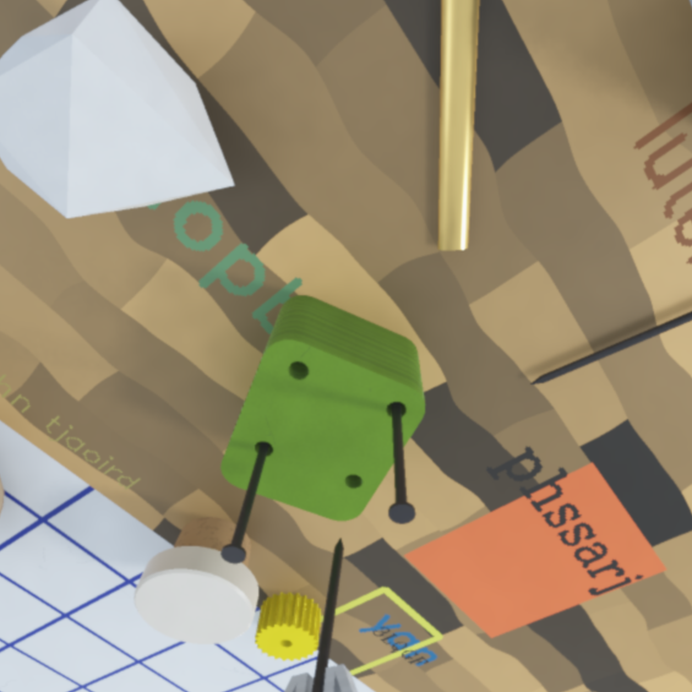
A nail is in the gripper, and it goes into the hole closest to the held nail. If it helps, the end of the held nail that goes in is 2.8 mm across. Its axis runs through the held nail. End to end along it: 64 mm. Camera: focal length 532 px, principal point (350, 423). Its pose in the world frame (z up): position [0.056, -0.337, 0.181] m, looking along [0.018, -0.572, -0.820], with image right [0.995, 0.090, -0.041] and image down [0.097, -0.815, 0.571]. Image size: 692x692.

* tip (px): (340, 538)
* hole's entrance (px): (353, 481)
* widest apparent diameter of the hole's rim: 18 px
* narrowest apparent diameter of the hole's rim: 14 px
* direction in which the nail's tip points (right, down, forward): [0.08, -0.49, 0.87]
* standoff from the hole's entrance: 21.8 mm
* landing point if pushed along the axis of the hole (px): (344, 487)
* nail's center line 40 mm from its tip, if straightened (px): (330, 670)

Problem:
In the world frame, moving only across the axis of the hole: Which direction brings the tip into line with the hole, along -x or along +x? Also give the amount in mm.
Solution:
+x, 2.6 mm

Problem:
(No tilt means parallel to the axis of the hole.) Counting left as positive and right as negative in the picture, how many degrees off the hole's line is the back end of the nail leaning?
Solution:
2.7°

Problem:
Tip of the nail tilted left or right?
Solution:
Right

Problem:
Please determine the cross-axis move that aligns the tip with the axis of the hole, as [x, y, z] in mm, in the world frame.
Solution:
[2.6, 2.8, 0.0]

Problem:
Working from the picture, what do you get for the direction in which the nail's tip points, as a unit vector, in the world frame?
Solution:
[0.05, -0.10, -0.99]

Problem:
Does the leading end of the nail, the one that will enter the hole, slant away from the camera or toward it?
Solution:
away

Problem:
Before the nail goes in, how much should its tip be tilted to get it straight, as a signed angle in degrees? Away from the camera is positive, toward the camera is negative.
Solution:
-5.6°

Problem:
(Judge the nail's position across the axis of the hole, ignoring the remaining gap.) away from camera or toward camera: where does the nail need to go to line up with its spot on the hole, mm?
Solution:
toward camera, 2.7 mm

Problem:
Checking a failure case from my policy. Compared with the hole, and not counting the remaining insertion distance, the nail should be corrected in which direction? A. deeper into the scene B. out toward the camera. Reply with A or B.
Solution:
B
